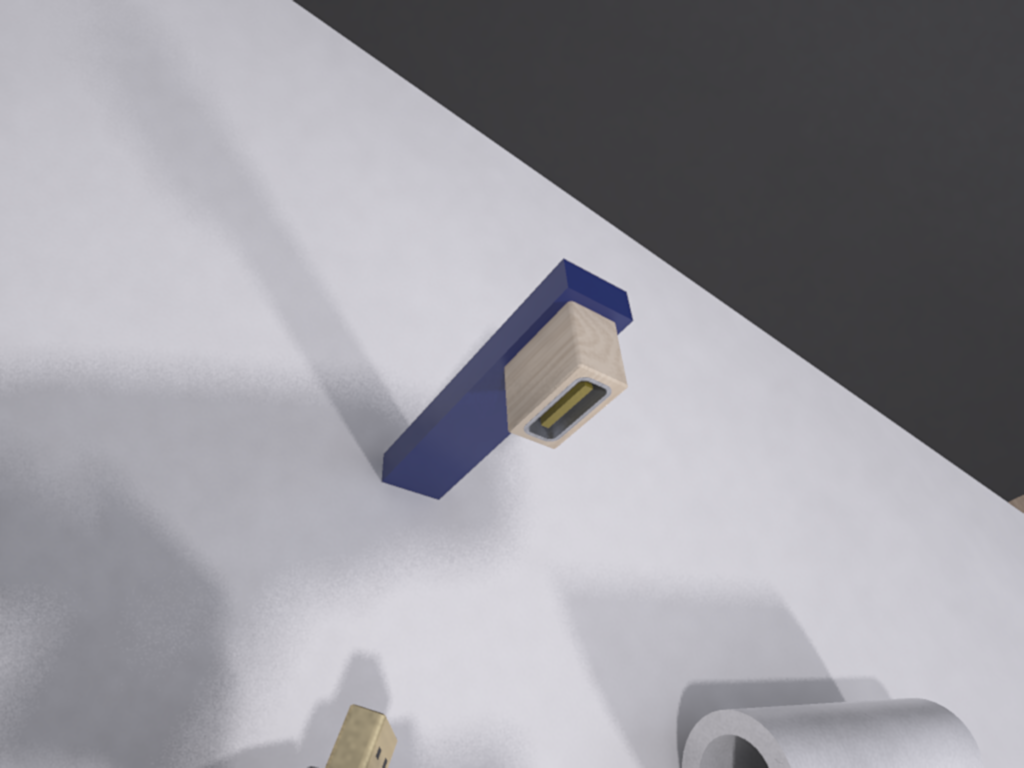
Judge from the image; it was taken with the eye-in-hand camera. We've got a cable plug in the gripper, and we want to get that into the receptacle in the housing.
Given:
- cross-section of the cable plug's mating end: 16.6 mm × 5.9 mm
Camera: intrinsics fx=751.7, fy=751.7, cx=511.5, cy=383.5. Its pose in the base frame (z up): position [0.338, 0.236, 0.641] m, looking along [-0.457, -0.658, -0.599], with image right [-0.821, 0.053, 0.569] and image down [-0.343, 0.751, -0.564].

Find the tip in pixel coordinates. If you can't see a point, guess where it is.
[375, 722]
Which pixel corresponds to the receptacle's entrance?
[566, 410]
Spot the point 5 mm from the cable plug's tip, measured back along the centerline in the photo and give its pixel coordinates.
[362, 755]
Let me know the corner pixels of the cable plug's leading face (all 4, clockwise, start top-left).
[349, 702], [386, 713], [399, 740], [366, 730]
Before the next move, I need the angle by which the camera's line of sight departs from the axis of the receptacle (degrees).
51.3°
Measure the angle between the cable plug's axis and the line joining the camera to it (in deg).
79.7°
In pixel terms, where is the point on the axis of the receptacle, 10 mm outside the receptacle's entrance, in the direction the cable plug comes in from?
[572, 455]
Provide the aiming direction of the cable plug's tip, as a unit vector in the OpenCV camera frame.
[0.28, -0.76, 0.59]
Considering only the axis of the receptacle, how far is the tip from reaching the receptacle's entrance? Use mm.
48 mm
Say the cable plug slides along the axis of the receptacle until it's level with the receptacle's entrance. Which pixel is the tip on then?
[391, 471]
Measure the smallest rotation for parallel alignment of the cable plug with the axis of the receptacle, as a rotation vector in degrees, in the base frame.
[14, 0, 14]
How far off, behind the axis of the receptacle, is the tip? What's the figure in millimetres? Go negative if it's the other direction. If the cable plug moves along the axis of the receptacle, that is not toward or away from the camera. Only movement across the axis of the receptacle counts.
18
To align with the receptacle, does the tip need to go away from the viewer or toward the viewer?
toward
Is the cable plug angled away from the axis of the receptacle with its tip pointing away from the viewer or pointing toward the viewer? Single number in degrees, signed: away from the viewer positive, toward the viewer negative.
-3.7
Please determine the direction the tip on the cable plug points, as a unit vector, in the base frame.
[-0.24, -0.94, 0.23]
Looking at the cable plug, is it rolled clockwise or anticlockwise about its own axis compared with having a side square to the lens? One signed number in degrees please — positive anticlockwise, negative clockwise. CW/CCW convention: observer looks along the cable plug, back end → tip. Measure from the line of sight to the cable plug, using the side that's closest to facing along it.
12.8
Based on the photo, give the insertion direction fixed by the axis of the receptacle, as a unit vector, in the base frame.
[0.00, -1.00, 0.00]
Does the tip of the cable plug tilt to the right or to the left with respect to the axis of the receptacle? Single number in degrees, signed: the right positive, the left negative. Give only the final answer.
19.4
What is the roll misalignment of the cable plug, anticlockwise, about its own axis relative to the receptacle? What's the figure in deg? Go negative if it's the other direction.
34.1
